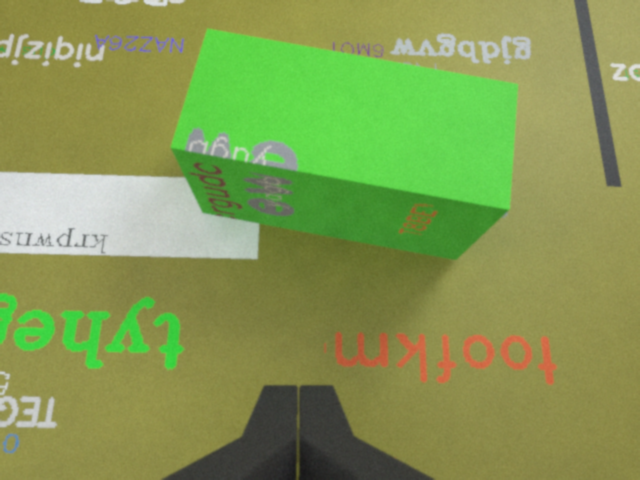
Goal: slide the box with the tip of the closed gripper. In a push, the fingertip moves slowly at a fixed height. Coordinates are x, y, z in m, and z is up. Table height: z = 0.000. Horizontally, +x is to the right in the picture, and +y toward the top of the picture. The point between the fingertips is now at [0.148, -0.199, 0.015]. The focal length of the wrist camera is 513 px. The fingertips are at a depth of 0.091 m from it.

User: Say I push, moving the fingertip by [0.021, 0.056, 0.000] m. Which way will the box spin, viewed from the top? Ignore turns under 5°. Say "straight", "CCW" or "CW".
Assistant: CCW

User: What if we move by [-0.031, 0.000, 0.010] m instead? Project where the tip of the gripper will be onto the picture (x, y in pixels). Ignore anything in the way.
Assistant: [99, 451]

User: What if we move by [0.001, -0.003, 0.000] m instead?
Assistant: [303, 462]

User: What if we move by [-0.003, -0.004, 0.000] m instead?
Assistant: [283, 471]
